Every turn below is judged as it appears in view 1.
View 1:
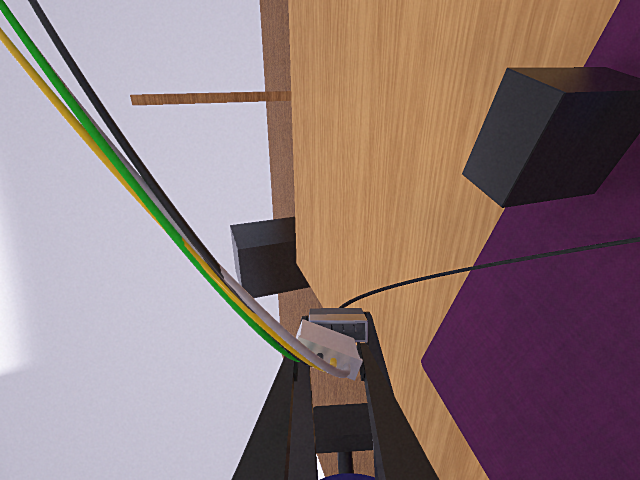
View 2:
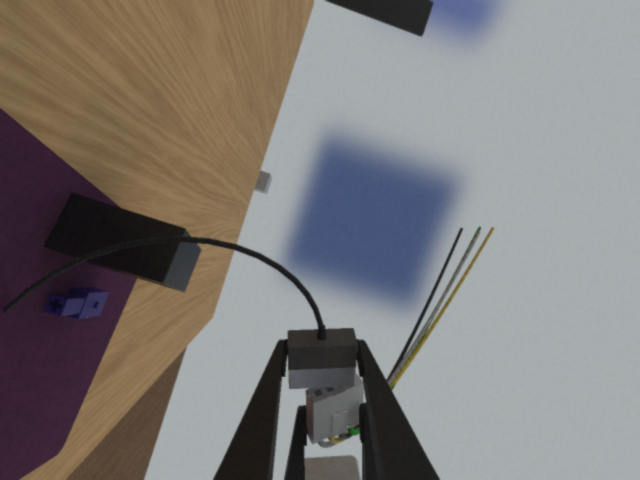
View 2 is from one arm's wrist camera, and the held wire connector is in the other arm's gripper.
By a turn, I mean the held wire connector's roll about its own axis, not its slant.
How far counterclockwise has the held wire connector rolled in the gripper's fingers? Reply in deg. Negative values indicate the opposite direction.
-22
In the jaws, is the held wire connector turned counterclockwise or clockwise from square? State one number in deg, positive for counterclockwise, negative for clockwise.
-22
